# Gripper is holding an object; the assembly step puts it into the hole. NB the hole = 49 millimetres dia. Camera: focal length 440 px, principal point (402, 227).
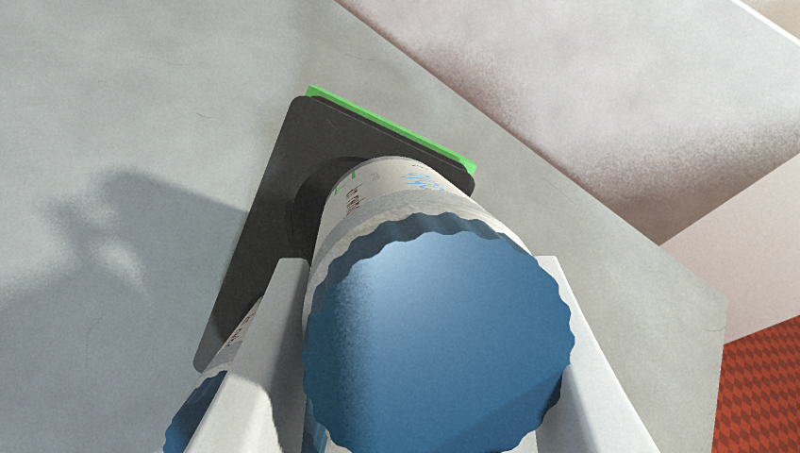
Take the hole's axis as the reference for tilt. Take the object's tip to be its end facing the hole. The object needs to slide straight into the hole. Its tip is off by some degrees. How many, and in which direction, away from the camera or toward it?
4 degrees, away from the camera.
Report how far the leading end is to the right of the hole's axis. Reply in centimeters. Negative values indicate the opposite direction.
1.39
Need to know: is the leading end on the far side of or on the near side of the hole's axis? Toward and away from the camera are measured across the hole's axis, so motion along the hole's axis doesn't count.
near side
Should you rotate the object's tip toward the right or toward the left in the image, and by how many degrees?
Toward the right, 8°
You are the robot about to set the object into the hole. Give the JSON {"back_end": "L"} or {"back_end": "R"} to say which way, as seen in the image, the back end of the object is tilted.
{"back_end": "R"}
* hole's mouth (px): (351, 223)
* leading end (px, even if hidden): (390, 223)
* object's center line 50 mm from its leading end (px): (410, 277)
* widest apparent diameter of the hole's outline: 124 px
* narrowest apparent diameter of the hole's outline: 117 px
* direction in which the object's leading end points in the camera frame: [-0.12, -0.27, 0.95]
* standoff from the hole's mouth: 1.72 cm
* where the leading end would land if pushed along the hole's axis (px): (393, 211)
